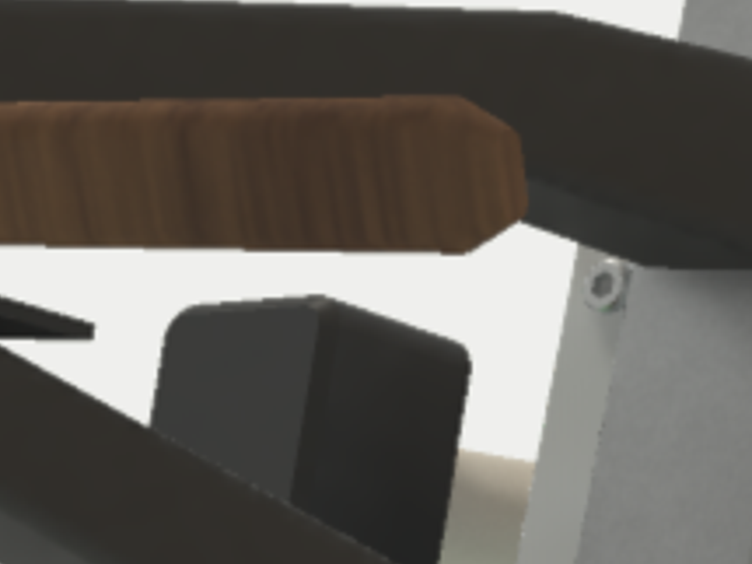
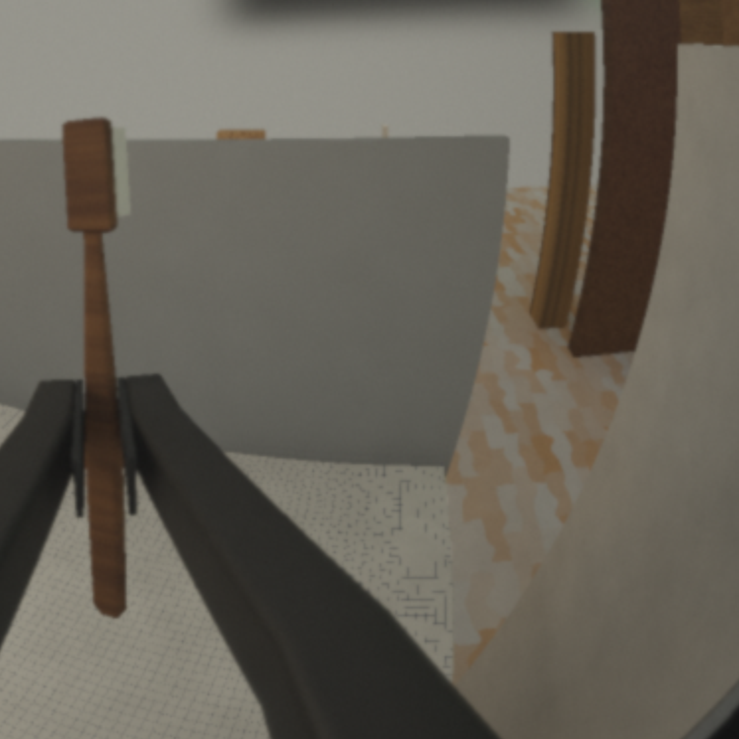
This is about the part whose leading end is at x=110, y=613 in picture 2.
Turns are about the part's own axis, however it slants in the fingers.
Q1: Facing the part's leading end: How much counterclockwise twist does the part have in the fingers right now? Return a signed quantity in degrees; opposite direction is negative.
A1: +30
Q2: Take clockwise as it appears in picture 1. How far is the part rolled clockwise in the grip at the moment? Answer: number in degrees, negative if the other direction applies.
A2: -30
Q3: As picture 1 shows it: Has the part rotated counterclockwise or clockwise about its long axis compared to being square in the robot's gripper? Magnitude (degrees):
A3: 30° counterclockwise
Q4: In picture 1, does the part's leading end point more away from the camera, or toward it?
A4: toward
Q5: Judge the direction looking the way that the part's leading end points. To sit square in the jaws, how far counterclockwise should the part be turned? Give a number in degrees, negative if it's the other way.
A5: +30
